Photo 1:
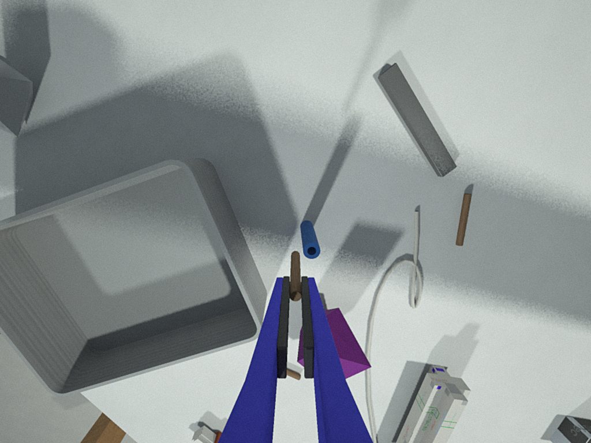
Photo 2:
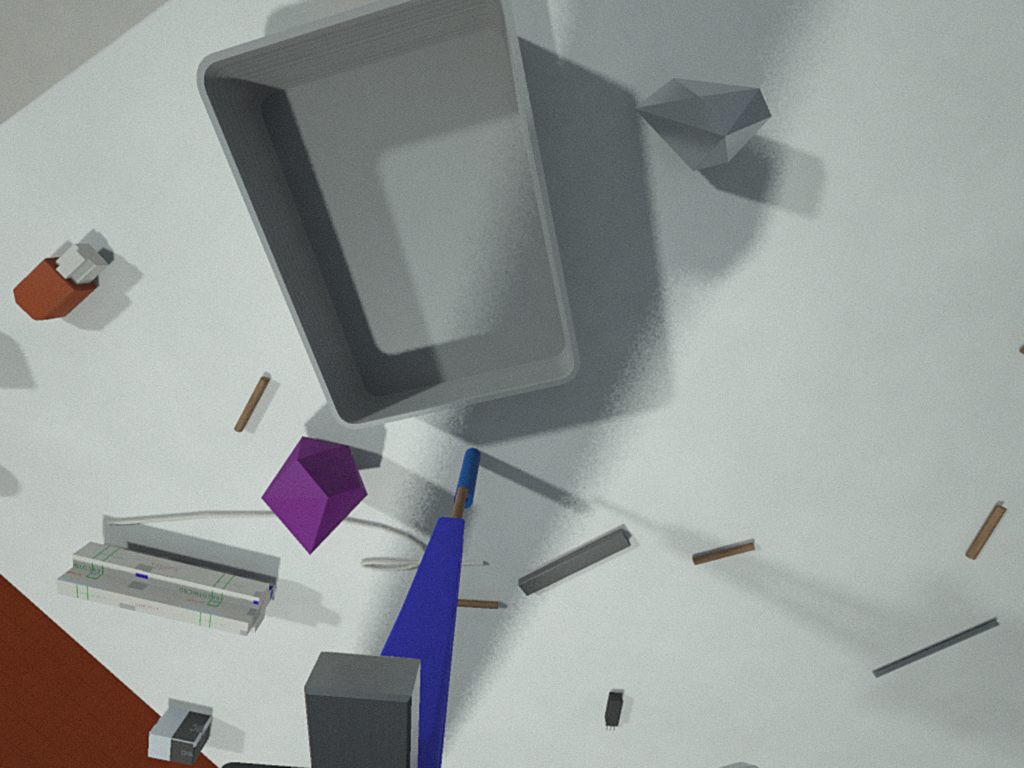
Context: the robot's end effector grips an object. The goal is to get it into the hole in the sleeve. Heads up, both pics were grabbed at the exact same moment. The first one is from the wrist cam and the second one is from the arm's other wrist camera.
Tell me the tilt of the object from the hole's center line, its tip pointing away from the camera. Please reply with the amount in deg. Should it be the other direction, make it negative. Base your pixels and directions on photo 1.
0
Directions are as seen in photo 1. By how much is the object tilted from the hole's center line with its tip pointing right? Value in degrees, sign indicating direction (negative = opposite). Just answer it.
1
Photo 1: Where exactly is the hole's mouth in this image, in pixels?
(311, 251)
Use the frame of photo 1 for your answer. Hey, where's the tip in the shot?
(295, 254)
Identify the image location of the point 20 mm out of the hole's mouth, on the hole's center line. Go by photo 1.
(315, 269)
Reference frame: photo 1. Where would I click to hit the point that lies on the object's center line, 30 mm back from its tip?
(295, 287)
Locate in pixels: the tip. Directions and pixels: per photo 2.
(462, 490)
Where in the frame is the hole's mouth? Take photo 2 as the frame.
(463, 500)
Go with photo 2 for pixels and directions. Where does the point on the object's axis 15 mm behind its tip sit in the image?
(458, 510)
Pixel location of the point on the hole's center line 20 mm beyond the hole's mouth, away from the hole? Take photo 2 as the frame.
(457, 529)
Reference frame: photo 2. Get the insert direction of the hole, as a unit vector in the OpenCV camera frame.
[0.01, -0.33, 0.94]
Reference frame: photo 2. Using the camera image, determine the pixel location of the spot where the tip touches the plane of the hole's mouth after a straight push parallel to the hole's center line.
(464, 485)
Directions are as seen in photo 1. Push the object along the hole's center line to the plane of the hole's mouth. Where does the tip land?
(295, 251)
